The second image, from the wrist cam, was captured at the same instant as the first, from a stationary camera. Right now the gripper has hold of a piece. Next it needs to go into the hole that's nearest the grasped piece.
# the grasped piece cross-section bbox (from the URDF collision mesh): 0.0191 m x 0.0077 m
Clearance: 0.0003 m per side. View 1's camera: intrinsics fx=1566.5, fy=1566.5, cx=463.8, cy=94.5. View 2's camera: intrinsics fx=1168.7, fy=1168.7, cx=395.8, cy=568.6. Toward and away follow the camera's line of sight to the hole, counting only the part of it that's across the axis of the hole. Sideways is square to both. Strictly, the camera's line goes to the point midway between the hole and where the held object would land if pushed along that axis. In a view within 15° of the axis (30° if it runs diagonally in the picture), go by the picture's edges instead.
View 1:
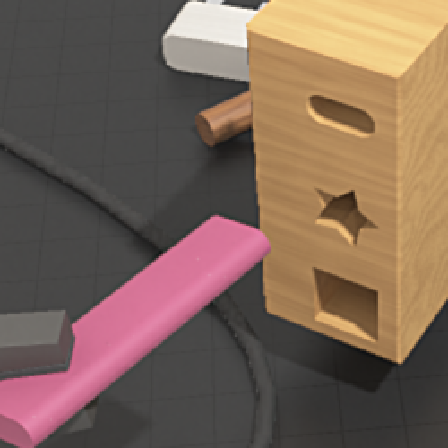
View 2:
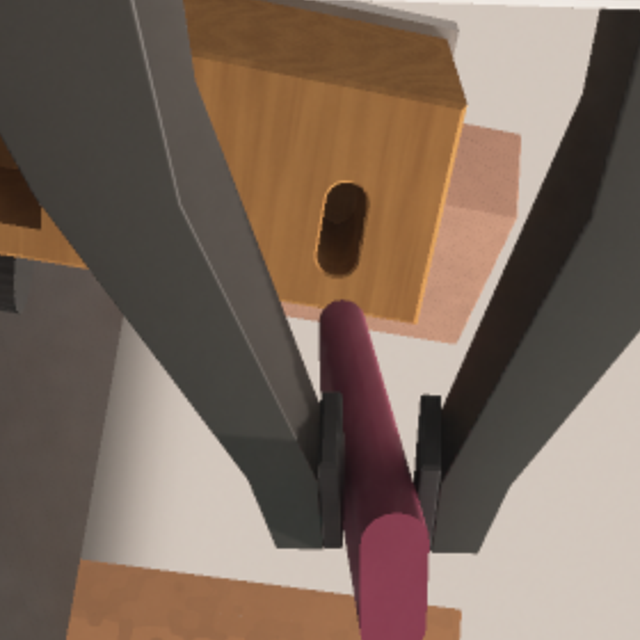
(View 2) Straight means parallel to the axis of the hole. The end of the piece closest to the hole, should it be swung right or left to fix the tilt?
It should be swung right.
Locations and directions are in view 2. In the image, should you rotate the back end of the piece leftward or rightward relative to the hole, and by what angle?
Leftward, 4°
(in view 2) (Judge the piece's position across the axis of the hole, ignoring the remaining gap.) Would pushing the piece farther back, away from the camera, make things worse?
Yes
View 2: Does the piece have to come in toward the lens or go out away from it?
in
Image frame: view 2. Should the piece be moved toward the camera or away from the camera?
toward the camera
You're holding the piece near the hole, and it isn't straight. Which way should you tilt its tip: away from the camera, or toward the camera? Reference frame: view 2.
toward
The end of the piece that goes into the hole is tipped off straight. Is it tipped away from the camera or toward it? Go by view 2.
away
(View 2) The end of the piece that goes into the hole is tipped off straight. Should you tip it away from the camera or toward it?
toward
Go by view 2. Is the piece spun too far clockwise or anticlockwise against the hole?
anticlockwise
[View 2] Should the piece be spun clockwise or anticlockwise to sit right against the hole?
clockwise
